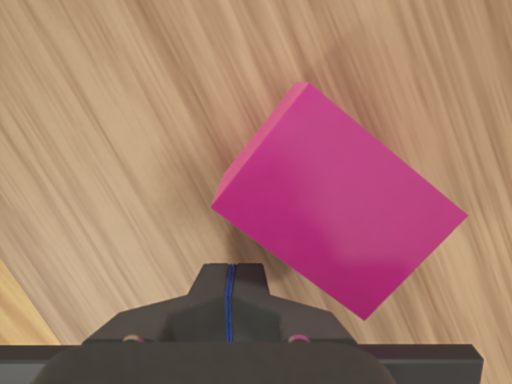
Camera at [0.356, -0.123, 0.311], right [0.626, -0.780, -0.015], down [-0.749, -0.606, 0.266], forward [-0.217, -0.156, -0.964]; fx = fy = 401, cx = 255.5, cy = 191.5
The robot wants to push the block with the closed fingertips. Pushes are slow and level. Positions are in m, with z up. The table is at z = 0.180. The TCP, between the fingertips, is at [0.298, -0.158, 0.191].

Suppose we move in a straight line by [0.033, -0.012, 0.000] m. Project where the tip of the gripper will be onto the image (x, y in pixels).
[328, 238]

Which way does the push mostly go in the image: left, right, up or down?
right

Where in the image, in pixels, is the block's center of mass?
[327, 191]

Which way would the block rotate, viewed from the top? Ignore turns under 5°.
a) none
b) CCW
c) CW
b

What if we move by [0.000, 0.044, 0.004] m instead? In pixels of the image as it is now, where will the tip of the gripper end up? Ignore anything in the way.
[120, 214]

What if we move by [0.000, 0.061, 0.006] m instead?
[69, 182]
